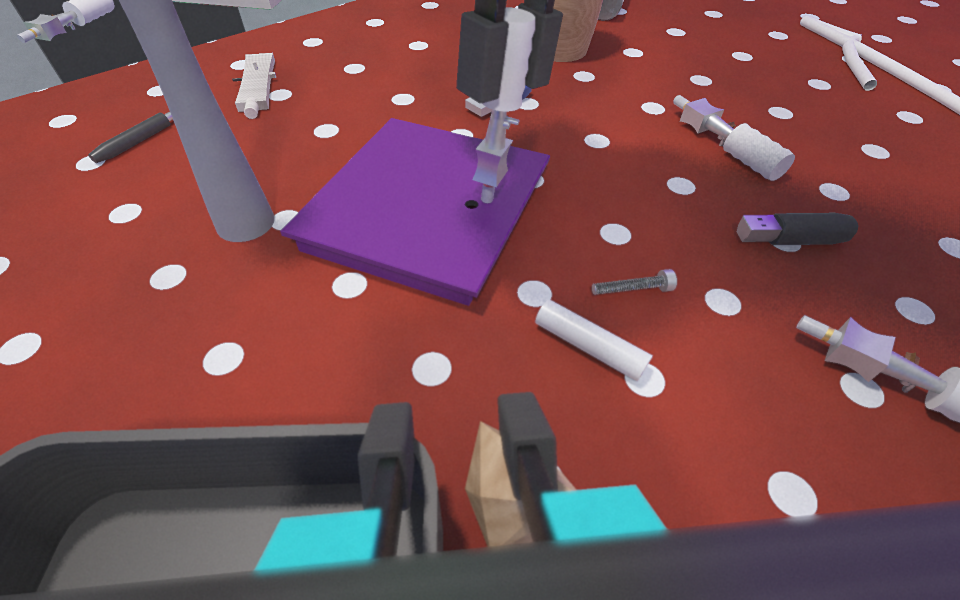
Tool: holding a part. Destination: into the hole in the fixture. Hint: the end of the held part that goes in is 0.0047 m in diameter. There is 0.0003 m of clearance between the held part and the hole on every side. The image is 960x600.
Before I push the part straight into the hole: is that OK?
No. Swing the part's top 5° left and 4° closer to the camera, pivoting on its leading end. Shift the part 6 mm left and 2 mm closer to the camera. Then push it straight in.
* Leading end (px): (486,199)
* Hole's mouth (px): (471,204)
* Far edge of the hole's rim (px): (471,199)
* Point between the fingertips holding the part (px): (503,86)
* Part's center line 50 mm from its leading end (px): (505,66)
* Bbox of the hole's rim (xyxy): [464, 199, 478, 208]
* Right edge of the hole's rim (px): (478,204)
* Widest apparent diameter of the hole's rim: 14 px
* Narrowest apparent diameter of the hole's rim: 9 px
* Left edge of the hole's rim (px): (464,204)
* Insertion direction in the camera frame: [-0.01, 0.65, 0.76]
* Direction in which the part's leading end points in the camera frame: [-0.10, 0.69, 0.71]
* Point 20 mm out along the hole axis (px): (472,159)
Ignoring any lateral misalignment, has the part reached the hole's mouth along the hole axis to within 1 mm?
Yes
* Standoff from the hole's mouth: 0 mm
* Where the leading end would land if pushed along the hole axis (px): (486,200)
